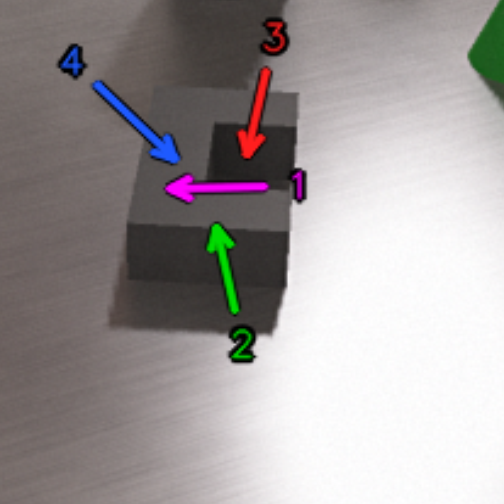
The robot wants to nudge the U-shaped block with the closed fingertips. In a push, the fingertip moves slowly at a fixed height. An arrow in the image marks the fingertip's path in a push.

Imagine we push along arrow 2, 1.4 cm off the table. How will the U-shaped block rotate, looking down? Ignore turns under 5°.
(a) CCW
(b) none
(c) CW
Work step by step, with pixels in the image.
The push goes from (234, 310) to (216, 227).
In the image, it goes mostly up.
The center of mass is at (205, 181).
The push's line passes through the center of mass.
Pushing up, through the center of mass, slides it with almost no turn.
Answer: b
